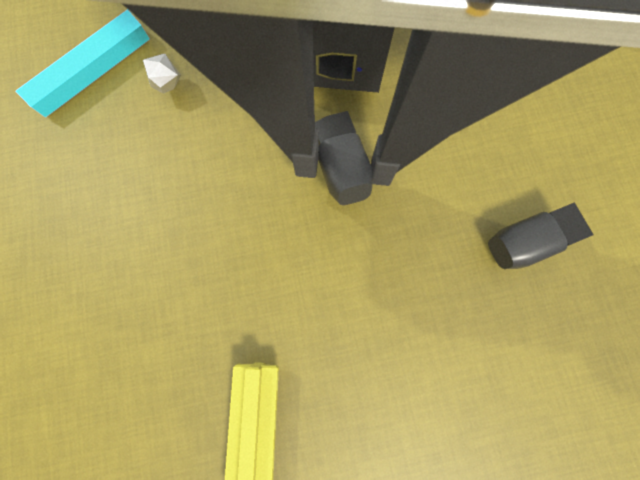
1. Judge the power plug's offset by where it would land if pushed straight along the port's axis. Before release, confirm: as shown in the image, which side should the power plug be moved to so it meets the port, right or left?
Left
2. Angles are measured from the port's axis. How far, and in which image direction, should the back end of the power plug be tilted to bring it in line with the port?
22° to the left
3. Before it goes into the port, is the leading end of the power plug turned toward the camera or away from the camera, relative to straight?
away
